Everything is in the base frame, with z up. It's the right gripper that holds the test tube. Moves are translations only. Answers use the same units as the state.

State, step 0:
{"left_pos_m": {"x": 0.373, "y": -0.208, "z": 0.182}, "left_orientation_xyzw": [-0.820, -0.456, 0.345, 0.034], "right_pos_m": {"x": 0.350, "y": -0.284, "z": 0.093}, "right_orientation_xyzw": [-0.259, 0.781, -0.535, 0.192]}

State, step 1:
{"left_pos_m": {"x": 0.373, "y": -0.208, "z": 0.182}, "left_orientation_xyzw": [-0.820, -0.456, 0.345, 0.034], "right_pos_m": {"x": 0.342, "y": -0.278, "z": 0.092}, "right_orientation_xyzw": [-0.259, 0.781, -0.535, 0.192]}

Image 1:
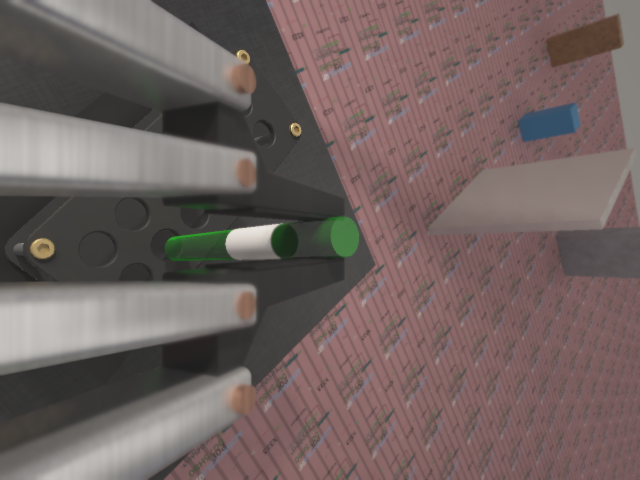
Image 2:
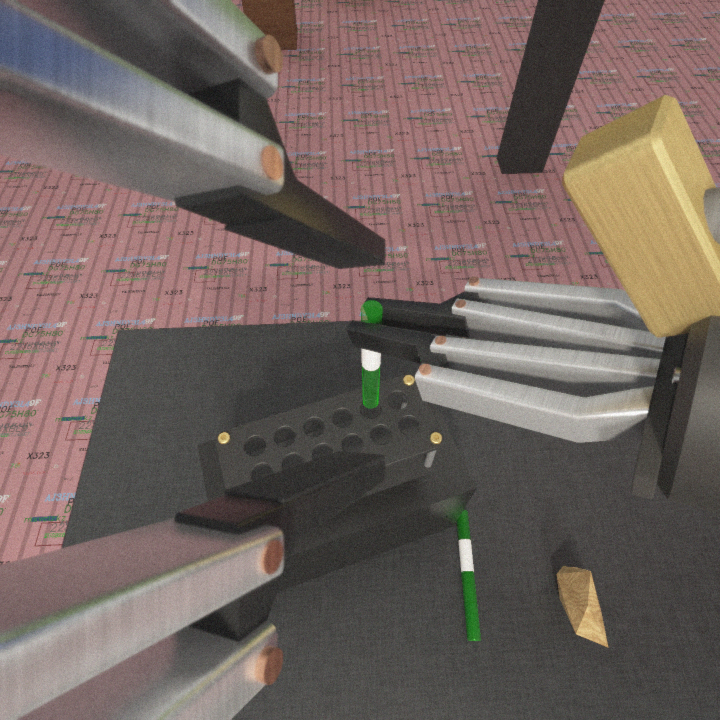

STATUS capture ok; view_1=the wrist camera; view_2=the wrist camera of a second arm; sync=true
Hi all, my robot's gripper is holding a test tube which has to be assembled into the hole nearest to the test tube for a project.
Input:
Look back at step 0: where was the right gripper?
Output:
{"x": 0.350, "y": -0.284, "z": 0.093}
